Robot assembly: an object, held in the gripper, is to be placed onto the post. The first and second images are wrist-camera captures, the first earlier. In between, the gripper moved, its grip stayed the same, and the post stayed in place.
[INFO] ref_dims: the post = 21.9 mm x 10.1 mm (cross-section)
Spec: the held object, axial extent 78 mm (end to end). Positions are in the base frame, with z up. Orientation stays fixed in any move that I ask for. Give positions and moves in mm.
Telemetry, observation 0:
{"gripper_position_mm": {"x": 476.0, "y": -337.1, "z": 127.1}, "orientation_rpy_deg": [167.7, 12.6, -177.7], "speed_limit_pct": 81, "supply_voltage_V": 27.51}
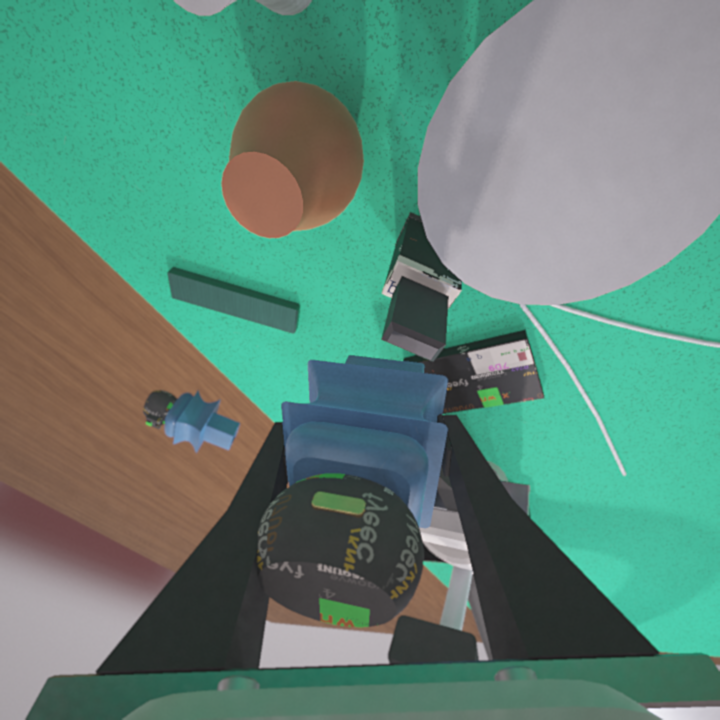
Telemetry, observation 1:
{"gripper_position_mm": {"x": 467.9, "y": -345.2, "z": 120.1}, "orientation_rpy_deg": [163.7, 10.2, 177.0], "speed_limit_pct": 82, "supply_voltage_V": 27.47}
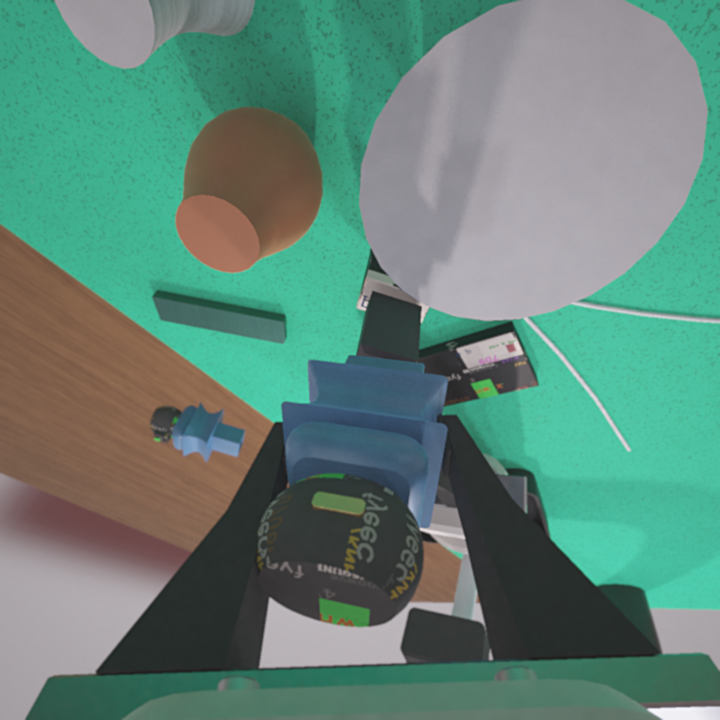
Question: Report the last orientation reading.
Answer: [163.7, 10.2, 177.0]
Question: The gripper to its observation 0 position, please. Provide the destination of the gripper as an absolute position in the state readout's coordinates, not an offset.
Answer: {"x": 476.0, "y": -337.1, "z": 127.1}
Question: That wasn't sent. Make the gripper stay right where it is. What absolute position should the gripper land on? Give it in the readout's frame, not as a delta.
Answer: {"x": 467.9, "y": -345.2, "z": 120.1}
